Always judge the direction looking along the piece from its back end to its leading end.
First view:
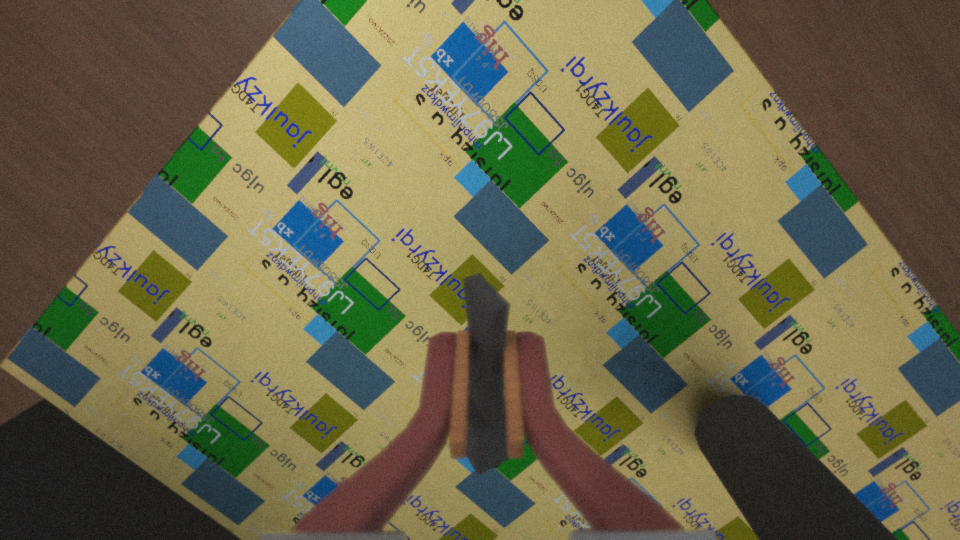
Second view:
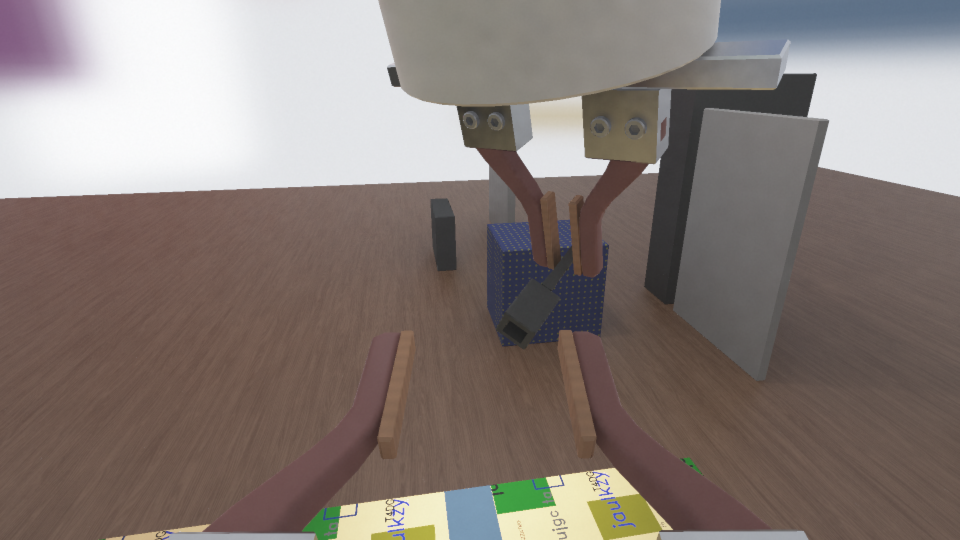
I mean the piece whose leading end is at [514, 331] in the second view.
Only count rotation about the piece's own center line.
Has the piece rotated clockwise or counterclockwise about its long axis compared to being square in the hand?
Counterclockwise
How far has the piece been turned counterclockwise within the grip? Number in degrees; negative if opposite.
+30
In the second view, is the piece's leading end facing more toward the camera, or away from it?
Toward
